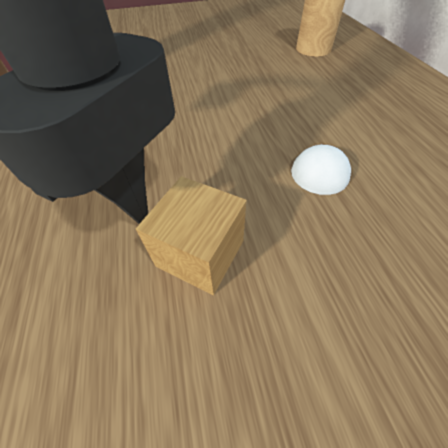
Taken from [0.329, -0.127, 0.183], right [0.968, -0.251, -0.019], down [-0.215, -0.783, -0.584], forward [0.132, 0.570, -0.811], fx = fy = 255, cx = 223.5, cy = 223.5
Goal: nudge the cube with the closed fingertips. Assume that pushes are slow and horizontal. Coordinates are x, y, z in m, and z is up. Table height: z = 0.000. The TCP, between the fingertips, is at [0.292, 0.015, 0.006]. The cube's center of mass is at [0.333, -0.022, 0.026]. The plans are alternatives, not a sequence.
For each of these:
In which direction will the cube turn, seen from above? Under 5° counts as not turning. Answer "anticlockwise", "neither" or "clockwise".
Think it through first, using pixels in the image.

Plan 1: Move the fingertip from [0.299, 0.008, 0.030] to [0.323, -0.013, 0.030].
Center of mass: [197, 235]
Path: [146, 211] to [182, 226]
The line of the push goes through the center of mass.
That leaves almost no lever to turn it.
Answer: neither

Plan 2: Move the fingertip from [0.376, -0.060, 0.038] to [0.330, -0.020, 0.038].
Center of mass: [197, 235]
Path: [273, 259] to [192, 225]
The line of the push goes through the center of mass.
That leaves almost no lever to turn it.
Answer: neither

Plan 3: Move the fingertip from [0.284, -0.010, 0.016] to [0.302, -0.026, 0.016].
Center of mass: [197, 235]
Path: [134, 245] to [160, 257]
Looking along the push, its line passes 0.024 m right of the center of mass.
Pushing on the right turns it counterclockwise.
Answer: anticlockwise

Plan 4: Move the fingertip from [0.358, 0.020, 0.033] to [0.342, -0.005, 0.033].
Center of mass: [197, 235]
Path: [217, 183] to [204, 210]
Looking along the push, its line passes 0.001 m right of the center of mass.
That leaves almost no lever to turn it.
Answer: neither

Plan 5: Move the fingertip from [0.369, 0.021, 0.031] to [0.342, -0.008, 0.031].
Center of mass: [197, 235]
Path: [229, 181] to [205, 215]
Looking along the push, its line passes 0.002 m right of the center of mass.
That leaves almost no lever to turn it.
Answer: neither

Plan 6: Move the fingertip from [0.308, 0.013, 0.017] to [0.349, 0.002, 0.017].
Center of mass: [197, 235]
Path: [161, 215] to [212, 213]
Looking along the push, its line passes 0.027 m left of the center of mass.
Pushing on the left turns it clockwise.
Answer: clockwise
